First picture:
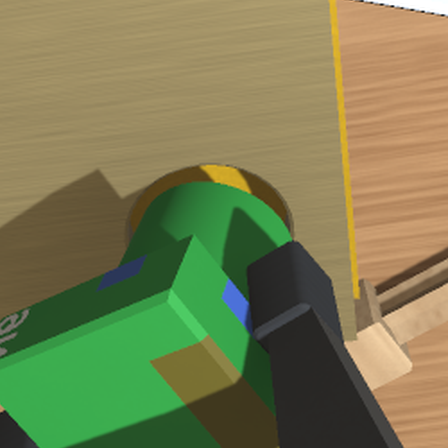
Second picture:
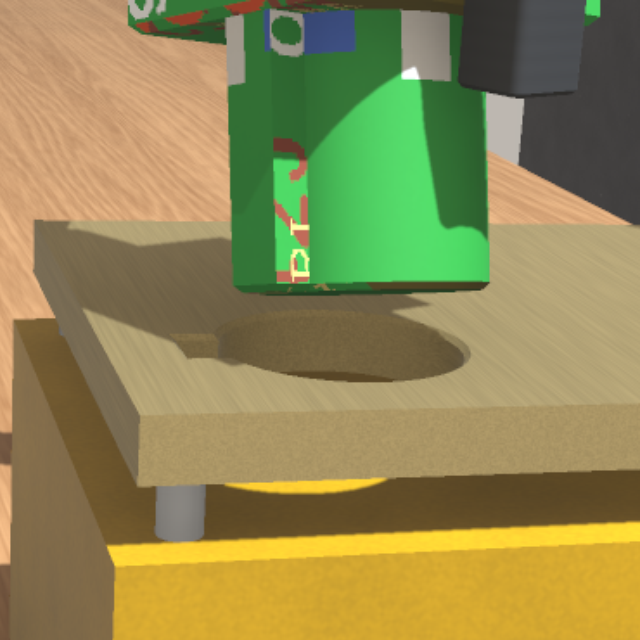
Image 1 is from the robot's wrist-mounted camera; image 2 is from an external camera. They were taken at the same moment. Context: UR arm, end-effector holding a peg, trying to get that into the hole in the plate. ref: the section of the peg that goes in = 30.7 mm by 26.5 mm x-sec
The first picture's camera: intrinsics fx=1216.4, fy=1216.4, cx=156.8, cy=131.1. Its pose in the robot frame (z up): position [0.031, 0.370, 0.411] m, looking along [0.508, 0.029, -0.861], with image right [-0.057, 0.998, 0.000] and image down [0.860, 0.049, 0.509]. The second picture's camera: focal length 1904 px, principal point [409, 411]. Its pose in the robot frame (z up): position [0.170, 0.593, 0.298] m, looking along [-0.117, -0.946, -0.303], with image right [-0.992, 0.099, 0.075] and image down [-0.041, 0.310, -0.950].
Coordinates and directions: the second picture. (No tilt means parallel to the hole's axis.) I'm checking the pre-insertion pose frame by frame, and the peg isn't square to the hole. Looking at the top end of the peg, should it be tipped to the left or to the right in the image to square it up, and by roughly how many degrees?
To the right, about 5°
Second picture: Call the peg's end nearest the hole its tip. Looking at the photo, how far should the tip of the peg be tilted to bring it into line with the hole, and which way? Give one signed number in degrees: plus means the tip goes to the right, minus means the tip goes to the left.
-5°
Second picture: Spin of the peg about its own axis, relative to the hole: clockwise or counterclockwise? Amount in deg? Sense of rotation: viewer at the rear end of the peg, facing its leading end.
29 degrees counterclockwise
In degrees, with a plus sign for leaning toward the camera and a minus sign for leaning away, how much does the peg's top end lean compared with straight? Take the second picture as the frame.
-16°
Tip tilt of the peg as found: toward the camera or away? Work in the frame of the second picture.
As found, the tip is tilted 16° toward the camera.
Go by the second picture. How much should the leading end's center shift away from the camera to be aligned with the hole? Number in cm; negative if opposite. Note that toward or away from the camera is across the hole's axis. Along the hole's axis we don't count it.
+0.06
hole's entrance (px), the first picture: [209, 235]
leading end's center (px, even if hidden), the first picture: [217, 244]
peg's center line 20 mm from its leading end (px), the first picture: [186, 324]
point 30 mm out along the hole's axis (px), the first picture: [216, 351]
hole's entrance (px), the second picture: [342, 343]
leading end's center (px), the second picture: [371, 292]
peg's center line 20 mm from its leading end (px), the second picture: [367, 112]
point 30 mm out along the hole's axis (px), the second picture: [359, 77]
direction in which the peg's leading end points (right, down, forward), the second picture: [0.02, 1.00, 0.04]
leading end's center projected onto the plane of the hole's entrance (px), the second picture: [367, 347]
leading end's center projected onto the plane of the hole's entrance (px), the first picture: [215, 222]
